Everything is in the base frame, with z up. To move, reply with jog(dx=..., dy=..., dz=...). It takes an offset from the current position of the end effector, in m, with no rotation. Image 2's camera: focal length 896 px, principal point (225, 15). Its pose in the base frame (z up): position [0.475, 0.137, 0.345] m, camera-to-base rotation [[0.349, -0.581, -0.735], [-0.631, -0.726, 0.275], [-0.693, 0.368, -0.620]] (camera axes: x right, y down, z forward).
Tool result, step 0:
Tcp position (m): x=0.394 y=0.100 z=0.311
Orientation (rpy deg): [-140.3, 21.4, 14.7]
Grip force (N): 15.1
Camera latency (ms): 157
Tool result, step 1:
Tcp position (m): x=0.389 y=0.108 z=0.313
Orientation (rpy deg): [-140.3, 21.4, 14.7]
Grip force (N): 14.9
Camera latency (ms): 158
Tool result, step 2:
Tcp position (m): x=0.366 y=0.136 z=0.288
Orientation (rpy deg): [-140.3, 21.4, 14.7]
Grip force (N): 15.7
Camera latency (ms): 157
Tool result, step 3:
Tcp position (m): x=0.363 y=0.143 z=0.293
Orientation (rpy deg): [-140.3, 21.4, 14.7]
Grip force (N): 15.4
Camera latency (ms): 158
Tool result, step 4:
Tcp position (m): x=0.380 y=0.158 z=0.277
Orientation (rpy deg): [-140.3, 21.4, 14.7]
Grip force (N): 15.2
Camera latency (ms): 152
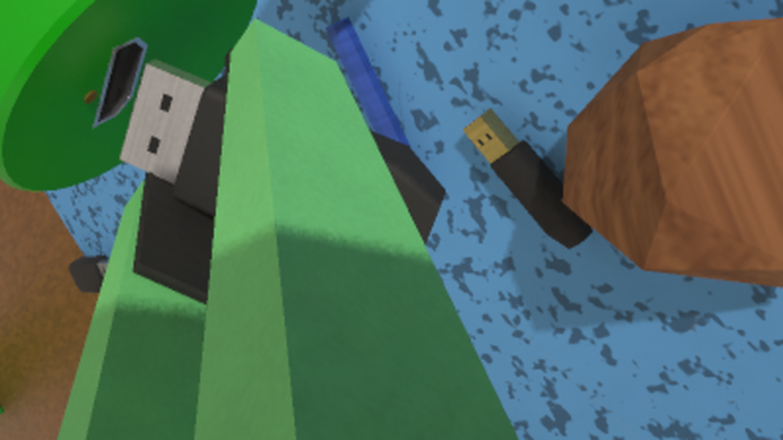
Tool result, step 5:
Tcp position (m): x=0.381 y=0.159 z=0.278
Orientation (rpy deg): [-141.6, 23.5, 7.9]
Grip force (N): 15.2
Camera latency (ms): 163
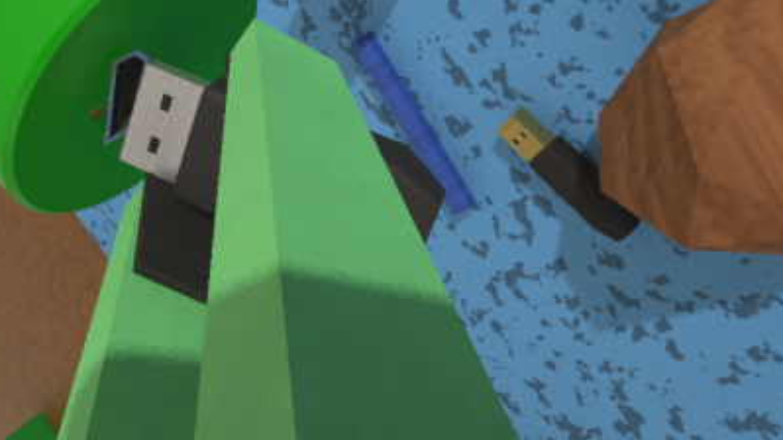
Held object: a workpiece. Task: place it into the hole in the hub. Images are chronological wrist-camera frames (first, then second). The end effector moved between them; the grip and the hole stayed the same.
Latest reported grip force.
15.2 N

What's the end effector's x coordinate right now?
0.381 m

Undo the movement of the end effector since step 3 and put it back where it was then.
jog(dx=-0.018, dy=-0.016, dz=0.015)
